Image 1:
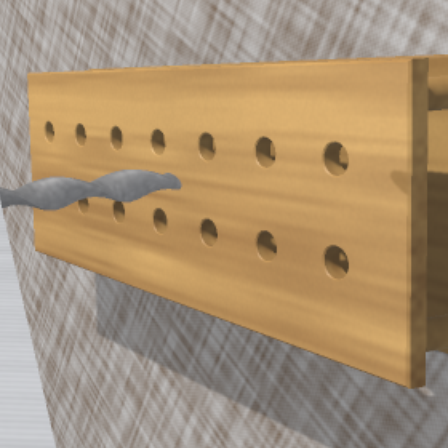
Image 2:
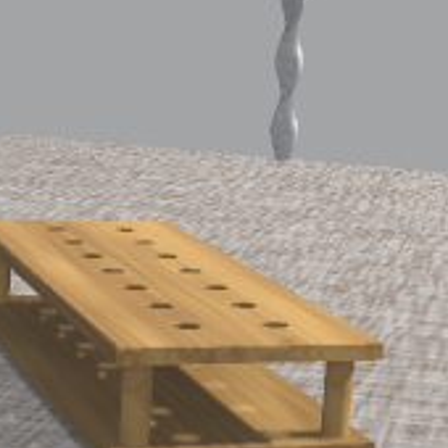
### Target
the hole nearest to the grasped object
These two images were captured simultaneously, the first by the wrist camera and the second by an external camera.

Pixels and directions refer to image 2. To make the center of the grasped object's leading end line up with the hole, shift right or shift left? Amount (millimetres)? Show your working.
Leading end at [281, 160], hole at [273, 324]
Gap along the axis ≈ 29.2 mm
Pushed straight in, it lands at [270, 324]
Its miss has a component of 3.3 px left
Scale that way ≈ 5.66 px/mm
Offset = 3.3 / 5.66 = 0.6 mm
Answer: 0.6 mm right
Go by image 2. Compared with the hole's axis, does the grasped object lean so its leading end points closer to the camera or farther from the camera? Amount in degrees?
0 degrees
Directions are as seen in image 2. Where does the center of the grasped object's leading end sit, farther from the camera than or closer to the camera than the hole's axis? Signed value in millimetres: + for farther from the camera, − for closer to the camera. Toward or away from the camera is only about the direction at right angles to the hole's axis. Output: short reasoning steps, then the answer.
Image 2: leading end at [281, 160], hole at [273, 324]
Image 1: leading end at [172, 181], hole at [334, 159]
Let g be the gap along the axis, d the offset away from image 2's camera, and s the offset to the right in image 2
s ≈ -0.6 mm
In image 2 it looks 28.4 mm out along the axis: 0.98 g + 0.21 d = 28.4
In image 1 it looks 0.7 mm across the axis (down is positive): -0.5 d - 0.87 s = 0.7
Solving: g = 29.1 mm, d = -0.4 mm
Answer: -0.4
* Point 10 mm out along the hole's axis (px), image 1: [280, 164]
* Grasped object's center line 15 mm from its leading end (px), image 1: [80, 190]
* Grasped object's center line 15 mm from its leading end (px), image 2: [288, 74]
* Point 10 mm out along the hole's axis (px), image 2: [277, 268]
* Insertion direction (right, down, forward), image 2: [-0.07, 0.98, 0.18]
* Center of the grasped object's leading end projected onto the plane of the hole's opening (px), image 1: [335, 164]
